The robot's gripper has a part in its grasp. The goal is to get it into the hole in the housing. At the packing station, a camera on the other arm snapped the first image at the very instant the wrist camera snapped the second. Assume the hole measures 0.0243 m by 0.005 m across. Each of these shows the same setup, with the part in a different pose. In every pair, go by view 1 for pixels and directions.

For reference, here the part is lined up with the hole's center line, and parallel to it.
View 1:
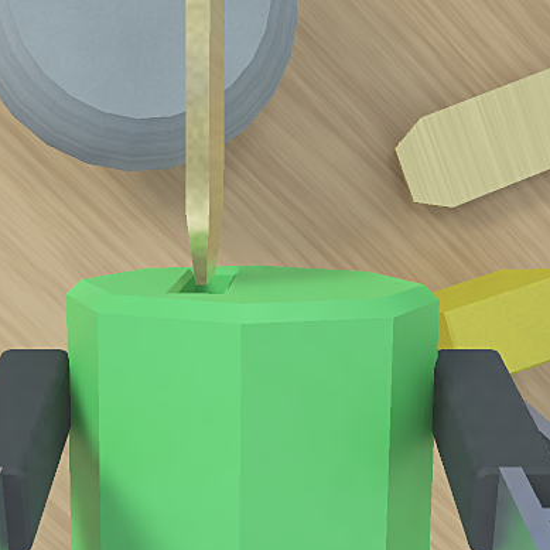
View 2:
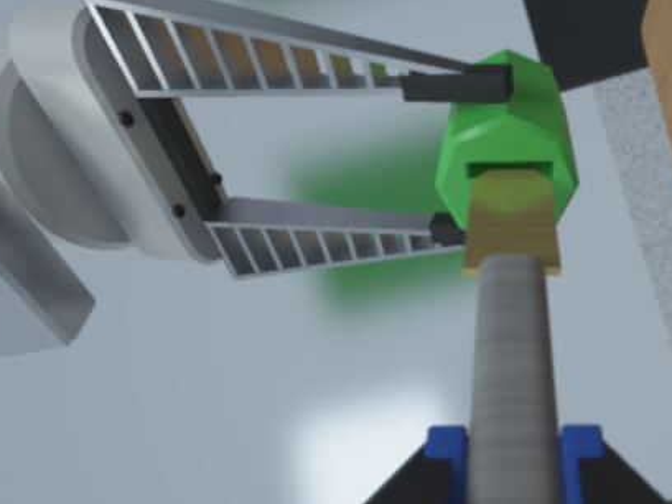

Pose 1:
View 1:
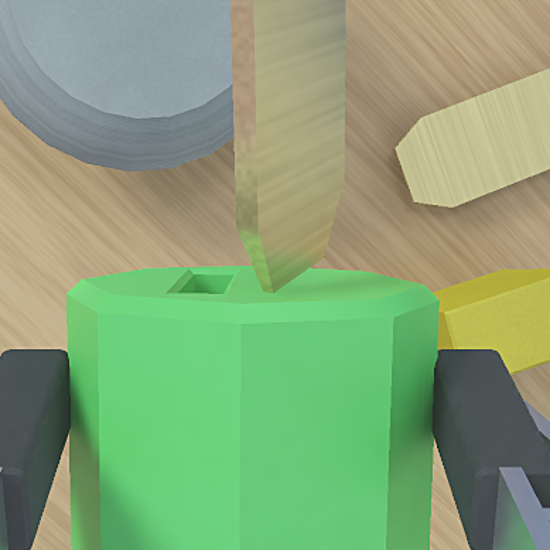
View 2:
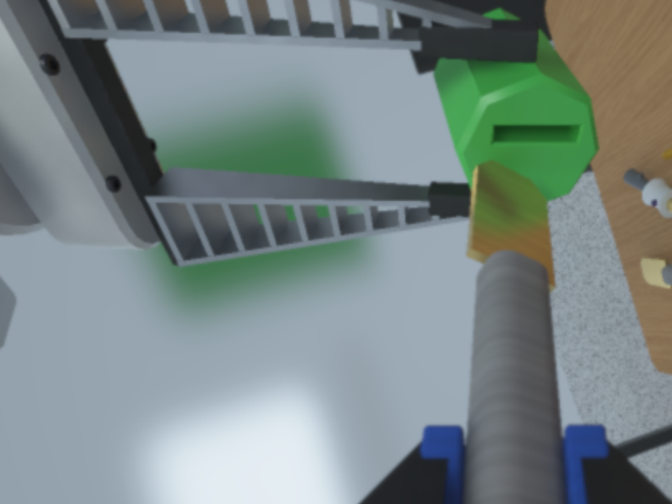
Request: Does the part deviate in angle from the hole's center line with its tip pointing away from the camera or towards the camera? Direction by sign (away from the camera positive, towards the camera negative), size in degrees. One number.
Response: 12
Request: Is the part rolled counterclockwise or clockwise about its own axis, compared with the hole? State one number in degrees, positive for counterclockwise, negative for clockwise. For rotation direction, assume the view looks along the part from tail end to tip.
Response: -24
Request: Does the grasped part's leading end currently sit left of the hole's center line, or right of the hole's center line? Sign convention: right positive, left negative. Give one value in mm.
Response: 10
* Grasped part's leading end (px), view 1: (294, 274)
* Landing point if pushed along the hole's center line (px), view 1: (294, 288)
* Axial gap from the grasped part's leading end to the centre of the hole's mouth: 2 mm

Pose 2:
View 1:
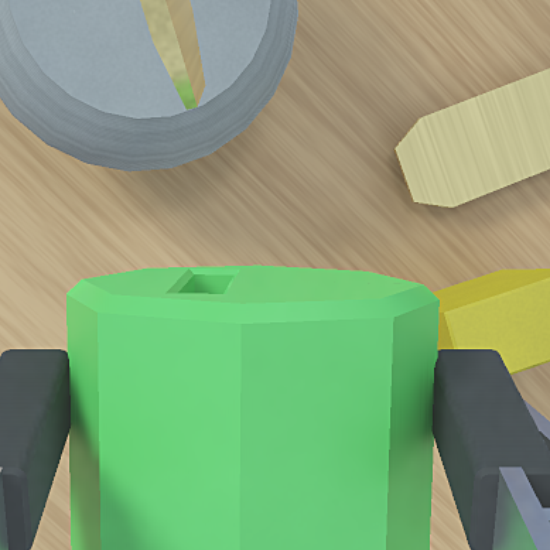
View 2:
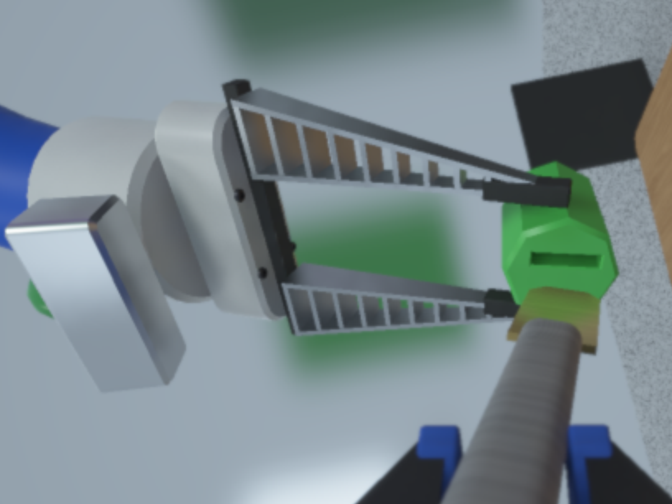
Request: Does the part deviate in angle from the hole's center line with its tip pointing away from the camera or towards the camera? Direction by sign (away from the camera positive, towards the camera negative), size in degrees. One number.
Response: 11
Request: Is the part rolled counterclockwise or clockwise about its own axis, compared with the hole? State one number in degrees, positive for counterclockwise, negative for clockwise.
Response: -1
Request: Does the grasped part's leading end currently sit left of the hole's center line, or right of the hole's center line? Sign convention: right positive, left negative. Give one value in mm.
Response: -1
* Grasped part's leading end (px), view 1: (196, 97)
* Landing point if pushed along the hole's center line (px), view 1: (196, 281)
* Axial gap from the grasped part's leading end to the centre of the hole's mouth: 20 mm
